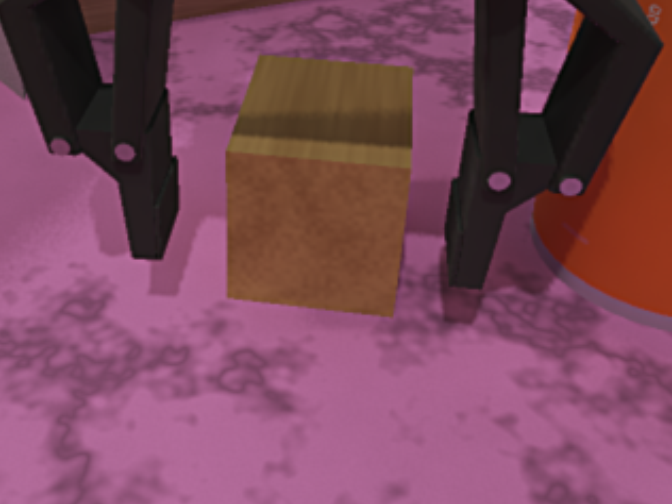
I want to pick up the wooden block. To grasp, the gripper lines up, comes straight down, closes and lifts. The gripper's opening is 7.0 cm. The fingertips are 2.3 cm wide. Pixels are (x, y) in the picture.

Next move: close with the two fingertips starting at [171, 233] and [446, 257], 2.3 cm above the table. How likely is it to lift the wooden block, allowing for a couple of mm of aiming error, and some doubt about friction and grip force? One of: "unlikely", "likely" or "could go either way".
likely
